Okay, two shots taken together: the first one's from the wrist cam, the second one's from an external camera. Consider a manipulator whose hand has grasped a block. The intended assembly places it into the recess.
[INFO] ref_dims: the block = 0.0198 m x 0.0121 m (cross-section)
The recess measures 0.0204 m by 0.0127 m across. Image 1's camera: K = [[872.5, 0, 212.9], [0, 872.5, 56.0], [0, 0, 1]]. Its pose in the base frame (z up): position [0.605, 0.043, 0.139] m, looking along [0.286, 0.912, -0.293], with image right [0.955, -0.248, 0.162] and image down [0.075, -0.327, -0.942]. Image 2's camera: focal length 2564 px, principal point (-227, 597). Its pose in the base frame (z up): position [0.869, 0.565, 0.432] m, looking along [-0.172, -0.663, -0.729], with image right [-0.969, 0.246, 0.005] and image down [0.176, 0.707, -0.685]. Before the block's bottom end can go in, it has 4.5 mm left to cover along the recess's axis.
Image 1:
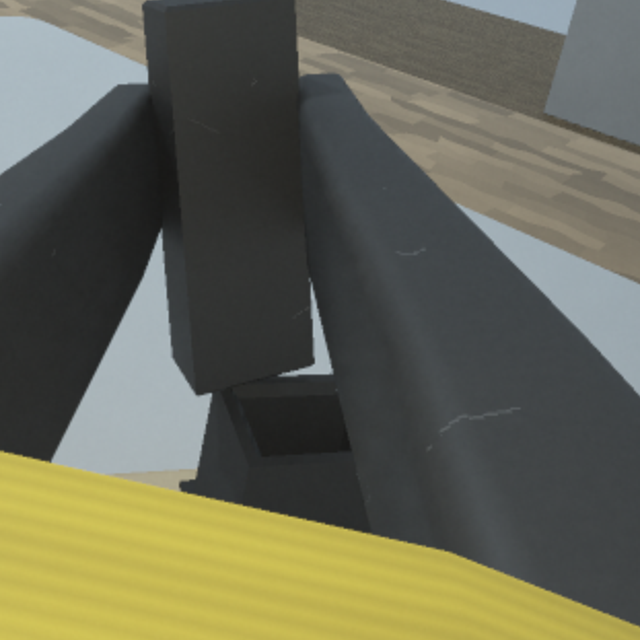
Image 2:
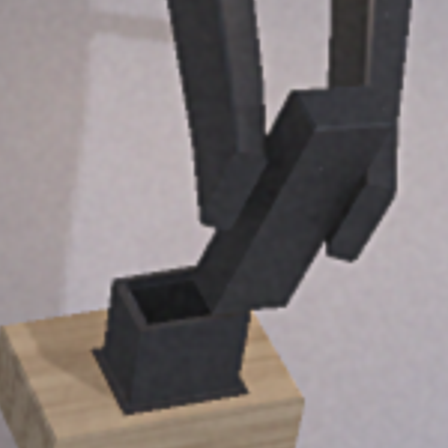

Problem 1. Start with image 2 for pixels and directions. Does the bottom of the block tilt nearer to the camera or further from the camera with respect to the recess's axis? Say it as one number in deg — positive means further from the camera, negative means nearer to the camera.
4
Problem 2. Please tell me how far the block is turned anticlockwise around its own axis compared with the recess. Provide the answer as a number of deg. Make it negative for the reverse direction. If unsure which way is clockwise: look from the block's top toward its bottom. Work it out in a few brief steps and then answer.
Across its bottom, its midline runs from (228, 275) to (246, 310)
Matched to the recess, that would run from (230, 275) to (245, 310)
So it's rolled about 5° anticlockwise
Final answer: 5
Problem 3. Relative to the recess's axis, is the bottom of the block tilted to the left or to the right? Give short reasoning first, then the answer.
Bottom at (237, 293)
50 mm back along its center line: (325, 137)
If it were straight, that would be at (269, 113)
The difference has a component of 59.3 px to the right
At about 4.74 px/mm, that's 59.3 / 4.74 = 12.5 mm
Its top leans asin(12.5 / 50) = 14° that way, so its bottom points to the left
Final answer: left
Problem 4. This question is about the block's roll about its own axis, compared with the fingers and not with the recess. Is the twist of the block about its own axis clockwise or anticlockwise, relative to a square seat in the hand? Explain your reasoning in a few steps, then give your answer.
Across its bottom, its midline runs from (228, 275) to (246, 310)
Square in the fingers, that would run from (237, 276) to (237, 310)
So it's rolled about 24° anticlockwise
Final answer: anticlockwise
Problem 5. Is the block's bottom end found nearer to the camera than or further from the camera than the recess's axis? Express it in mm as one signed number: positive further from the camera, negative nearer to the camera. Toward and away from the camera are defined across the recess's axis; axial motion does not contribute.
-1.5
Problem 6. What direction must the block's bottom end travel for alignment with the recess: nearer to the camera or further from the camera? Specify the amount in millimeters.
further, 1.5 mm
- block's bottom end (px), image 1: (242, 364)
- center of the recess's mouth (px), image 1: (312, 415)
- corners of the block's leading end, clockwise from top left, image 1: (177, 362), (281, 336), (309, 366), (198, 396)
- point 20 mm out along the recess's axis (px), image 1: (338, 307)
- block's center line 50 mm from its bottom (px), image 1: (221, 58)
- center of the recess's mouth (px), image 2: (181, 296)
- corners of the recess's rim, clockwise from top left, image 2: (130, 285), (212, 272), (232, 306), (149, 320)
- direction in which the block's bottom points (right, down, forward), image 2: [-0.23, 0.57, 0.79]
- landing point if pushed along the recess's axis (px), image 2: (234, 308)
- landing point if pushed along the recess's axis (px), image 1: (237, 388)
